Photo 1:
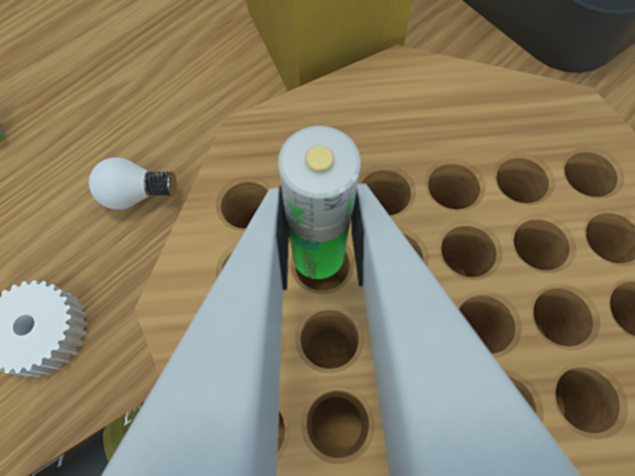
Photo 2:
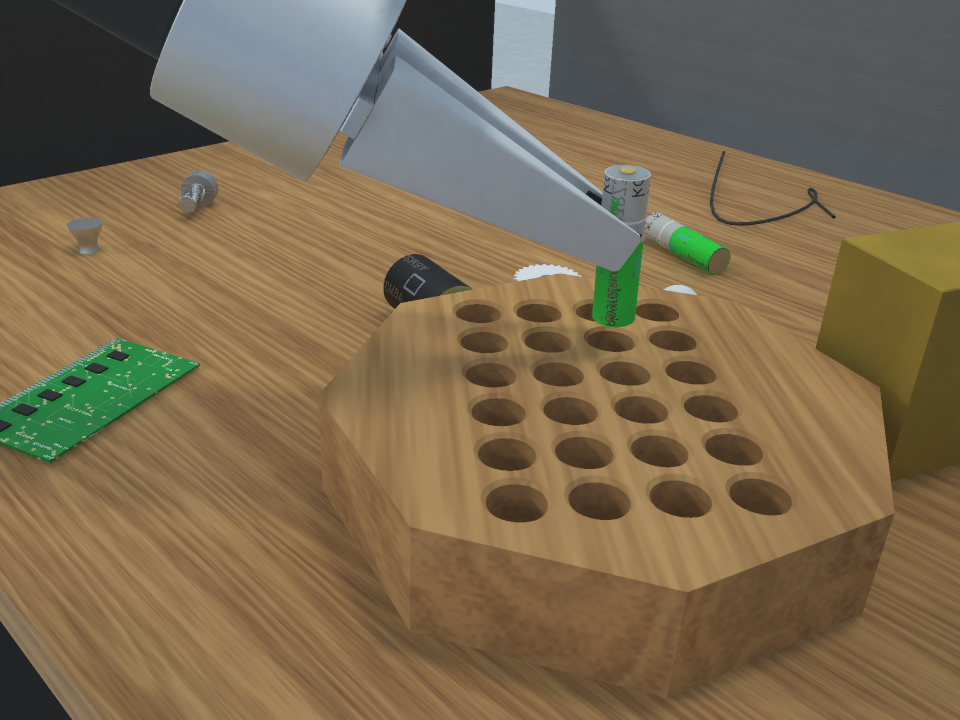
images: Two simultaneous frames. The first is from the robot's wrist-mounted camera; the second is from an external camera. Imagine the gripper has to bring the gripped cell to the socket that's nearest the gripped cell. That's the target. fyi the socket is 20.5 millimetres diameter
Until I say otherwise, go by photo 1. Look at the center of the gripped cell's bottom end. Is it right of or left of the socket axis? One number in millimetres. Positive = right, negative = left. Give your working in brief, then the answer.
Tip at (318, 253), socket at (322, 262)
Gap along the axis ≈ 9.6 mm
Pushed straight in, it lands at (318, 262)
Its miss has a component of 3.4 px left
Scale that way ≈ 2.71 px/mm
Offset = 3.4 / 2.71 = 1.3 mm
=> -1.3

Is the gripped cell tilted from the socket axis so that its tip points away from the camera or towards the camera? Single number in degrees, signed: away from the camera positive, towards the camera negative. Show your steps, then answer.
If it were straight, the gripped cell would be seen about 20° from end-on
It's seen about 19° from end-on
Its top leans 20 - 19 = 1° towards the camera, so its tip points away from the camera
=> 1

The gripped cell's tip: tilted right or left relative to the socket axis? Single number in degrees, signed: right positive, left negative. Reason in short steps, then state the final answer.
Tip at (318, 253)
50 mm back along its center line: (319, 190)
If it were straight, that would be at (313, 185)
The difference has a component of 5.3 px right
At about 3.98 px/mm, that's 5.3 / 3.98 = 1.3 mm
Its top leans asin(1.3 / 50) = 1° that way, so its tip points left
=> -1
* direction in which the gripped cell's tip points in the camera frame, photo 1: [0.00, 0.36, 0.93]
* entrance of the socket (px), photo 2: (611, 338)
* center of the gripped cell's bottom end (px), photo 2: (613, 317)
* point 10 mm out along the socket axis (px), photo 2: (613, 317)
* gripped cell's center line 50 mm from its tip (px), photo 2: (624, 207)
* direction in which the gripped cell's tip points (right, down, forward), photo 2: [-0.01, 0.86, 0.52]
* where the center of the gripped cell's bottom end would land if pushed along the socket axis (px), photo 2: (611, 337)
